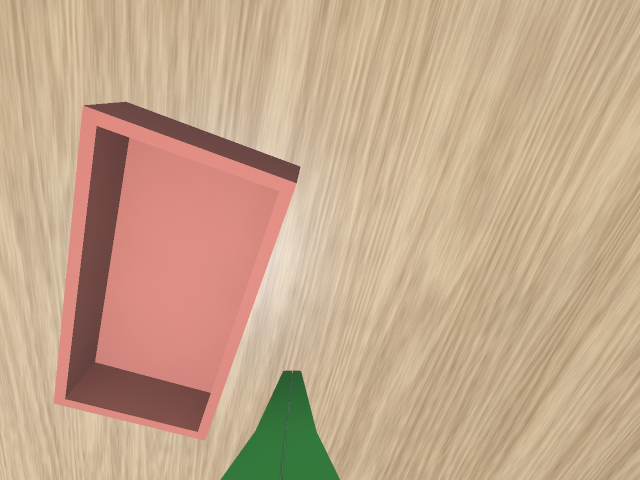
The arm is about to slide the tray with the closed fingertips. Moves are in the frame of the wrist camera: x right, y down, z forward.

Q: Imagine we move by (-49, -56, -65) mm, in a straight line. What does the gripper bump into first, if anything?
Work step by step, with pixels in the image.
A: Path of the gripper's tip: (292, 373) to (69, 243)
Height above the table: 8 mm to 45 mm
After 28 mm, a finger hits the tray at (235, 352).
Answer: The tray
